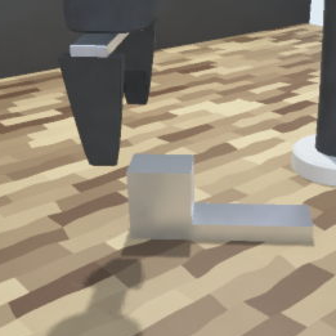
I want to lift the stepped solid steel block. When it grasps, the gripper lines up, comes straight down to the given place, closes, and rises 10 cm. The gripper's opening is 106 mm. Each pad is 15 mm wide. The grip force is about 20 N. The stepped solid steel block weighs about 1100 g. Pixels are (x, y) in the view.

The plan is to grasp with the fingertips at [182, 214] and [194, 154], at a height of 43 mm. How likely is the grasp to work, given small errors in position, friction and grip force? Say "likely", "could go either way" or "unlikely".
likely
